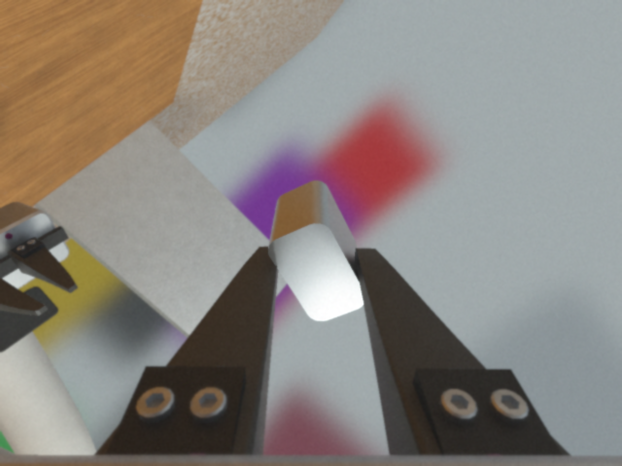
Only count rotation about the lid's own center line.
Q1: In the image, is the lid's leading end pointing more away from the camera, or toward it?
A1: away
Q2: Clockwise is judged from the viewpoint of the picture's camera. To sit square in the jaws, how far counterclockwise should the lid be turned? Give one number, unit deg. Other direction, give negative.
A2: -28
